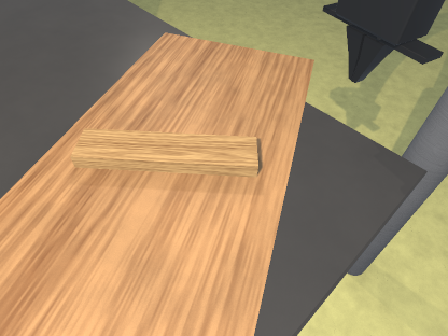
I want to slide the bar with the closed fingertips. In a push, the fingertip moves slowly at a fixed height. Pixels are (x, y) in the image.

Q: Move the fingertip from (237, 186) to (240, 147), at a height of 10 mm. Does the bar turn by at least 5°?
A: Yes.
